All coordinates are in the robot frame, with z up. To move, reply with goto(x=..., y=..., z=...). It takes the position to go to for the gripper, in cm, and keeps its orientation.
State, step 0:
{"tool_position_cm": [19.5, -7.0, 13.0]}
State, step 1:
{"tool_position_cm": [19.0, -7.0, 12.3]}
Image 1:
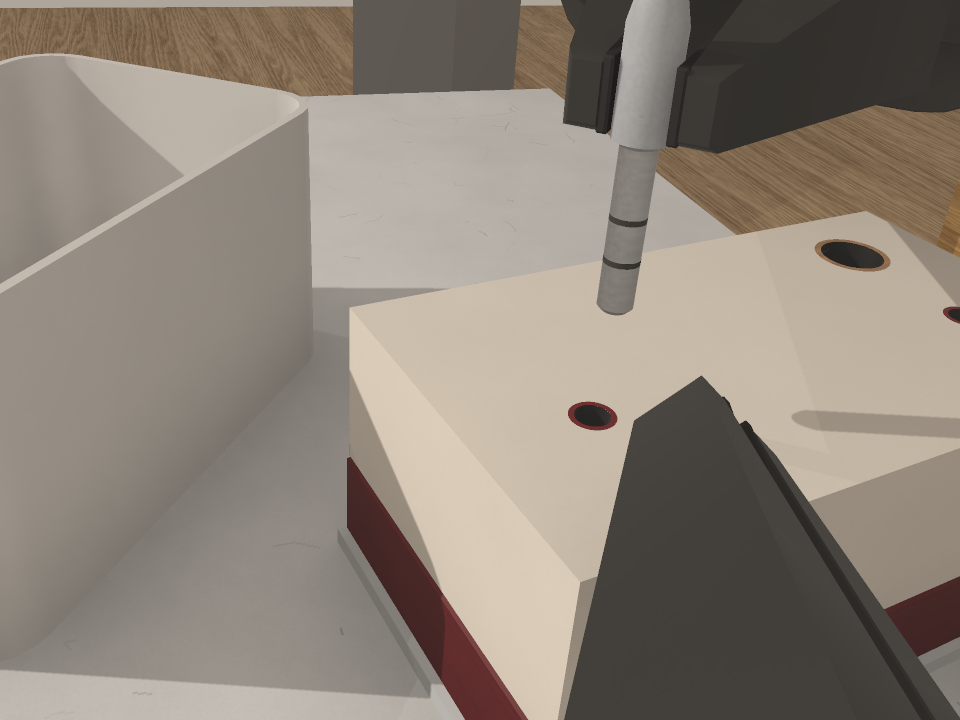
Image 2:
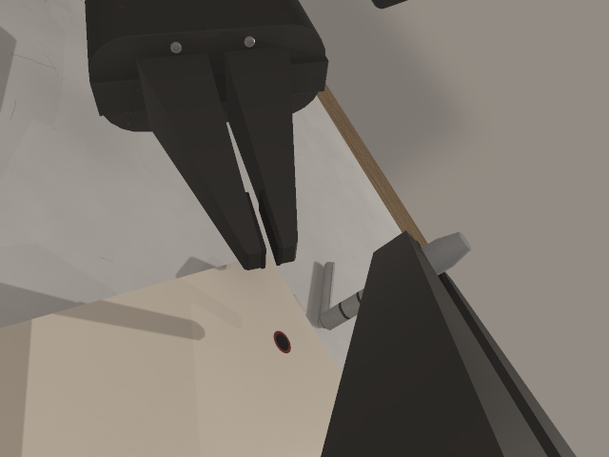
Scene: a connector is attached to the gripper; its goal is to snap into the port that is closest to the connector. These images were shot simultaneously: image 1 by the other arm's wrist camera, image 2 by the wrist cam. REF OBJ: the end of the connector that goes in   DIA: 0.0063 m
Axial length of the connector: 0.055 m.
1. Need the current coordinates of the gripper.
[19.0, -7.0, 12.3]
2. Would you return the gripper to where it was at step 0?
goto(x=19.5, y=-7.0, z=13.0)
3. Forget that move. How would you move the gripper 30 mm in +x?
goto(x=22.0, y=-7.0, z=12.3)
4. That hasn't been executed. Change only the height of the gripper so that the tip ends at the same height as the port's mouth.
goto(x=19.0, y=-7.0, z=10.3)
